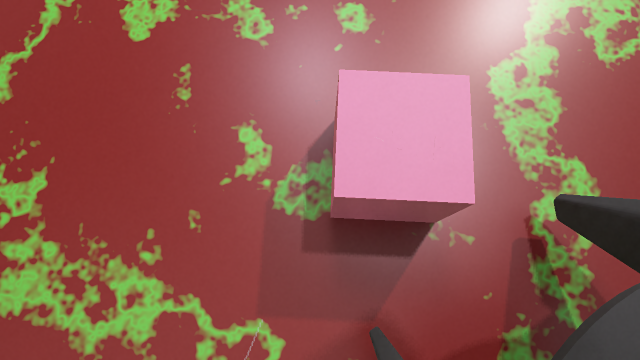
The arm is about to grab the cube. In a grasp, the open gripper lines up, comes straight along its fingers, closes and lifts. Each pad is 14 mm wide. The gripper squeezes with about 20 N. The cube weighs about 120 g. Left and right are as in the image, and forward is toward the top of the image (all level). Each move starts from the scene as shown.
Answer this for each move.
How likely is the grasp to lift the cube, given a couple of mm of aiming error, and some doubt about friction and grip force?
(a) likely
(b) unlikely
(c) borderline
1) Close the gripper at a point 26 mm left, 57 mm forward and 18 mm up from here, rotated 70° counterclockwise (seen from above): a
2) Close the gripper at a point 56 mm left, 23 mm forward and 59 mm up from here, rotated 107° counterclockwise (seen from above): b
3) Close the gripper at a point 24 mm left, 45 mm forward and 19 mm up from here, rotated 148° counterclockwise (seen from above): a
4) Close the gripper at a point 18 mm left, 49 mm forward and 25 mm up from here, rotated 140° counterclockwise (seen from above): a
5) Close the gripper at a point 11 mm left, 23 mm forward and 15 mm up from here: b
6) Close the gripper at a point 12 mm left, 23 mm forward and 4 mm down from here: b
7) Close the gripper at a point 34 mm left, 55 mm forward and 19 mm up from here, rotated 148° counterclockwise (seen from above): a
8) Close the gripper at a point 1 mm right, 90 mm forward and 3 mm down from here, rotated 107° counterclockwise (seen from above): b
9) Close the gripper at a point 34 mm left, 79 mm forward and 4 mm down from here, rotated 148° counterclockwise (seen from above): b
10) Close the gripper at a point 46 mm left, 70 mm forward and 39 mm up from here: b
